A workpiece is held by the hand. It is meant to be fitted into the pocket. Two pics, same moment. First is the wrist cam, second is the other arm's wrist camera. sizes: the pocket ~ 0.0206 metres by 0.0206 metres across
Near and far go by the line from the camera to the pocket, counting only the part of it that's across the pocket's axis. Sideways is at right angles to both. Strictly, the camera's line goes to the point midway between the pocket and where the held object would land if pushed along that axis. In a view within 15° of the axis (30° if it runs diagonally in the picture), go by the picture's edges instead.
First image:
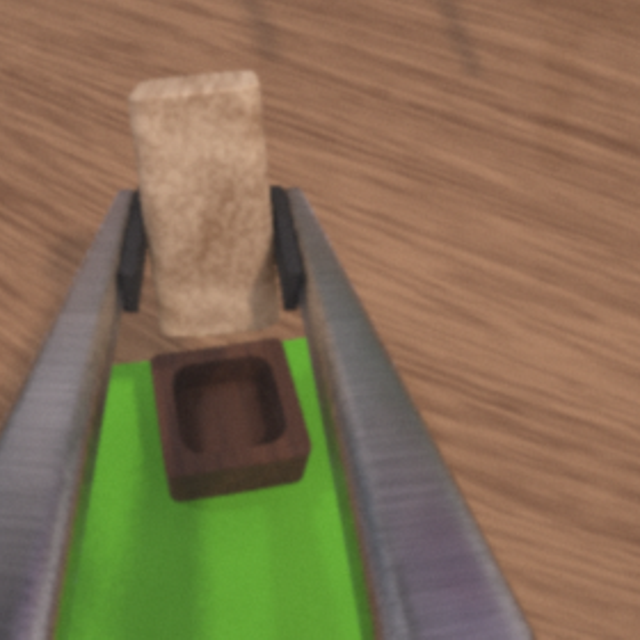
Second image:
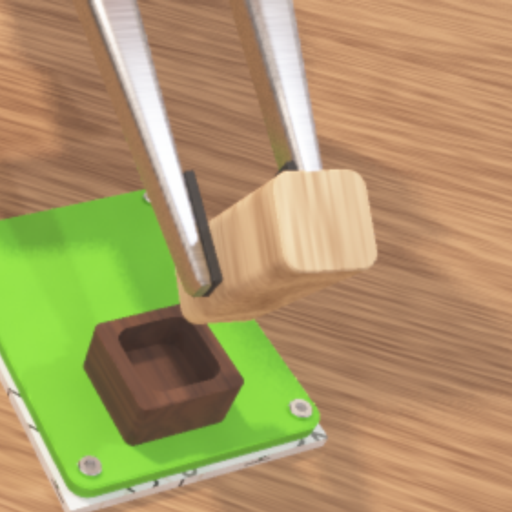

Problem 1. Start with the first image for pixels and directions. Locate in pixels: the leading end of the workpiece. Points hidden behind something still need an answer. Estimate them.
x=220, y=307

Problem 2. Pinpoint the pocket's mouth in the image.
x=227, y=403

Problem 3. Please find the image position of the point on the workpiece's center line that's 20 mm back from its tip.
x=207, y=194

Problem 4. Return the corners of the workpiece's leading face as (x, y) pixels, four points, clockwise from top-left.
x=167, y=287, x=273, y=278, x=281, y=329, x=157, y=339

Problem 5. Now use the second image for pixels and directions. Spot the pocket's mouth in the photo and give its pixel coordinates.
x=168, y=352

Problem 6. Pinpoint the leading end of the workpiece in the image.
x=216, y=280

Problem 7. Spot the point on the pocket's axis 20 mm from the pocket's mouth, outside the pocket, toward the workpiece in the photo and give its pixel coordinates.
x=192, y=297

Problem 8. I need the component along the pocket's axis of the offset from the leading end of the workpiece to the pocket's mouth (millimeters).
28.7

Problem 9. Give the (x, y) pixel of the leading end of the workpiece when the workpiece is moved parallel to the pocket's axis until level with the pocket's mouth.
x=179, y=362

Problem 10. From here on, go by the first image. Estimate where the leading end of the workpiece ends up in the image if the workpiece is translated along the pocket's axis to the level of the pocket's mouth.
x=219, y=389

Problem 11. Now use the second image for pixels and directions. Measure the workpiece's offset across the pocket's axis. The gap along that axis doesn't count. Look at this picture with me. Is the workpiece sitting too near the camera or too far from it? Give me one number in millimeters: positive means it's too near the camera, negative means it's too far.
+1.7 mm

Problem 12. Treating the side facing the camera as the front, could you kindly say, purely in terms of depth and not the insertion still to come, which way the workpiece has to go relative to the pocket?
Toward the back

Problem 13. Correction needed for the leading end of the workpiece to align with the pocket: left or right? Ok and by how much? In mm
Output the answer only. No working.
3.1 mm left

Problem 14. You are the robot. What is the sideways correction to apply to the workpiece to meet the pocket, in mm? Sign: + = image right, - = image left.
-3.1 mm

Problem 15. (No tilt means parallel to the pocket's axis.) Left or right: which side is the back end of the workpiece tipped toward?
Right

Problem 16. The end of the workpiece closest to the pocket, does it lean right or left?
It leans left.

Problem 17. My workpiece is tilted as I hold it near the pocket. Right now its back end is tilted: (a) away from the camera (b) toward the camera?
b

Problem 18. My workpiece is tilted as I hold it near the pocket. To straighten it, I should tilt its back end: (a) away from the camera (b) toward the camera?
a

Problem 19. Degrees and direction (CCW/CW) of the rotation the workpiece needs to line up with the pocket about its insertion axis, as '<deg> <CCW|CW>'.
8.9 CCW

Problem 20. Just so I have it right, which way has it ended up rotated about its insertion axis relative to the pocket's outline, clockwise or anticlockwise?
Clockwise
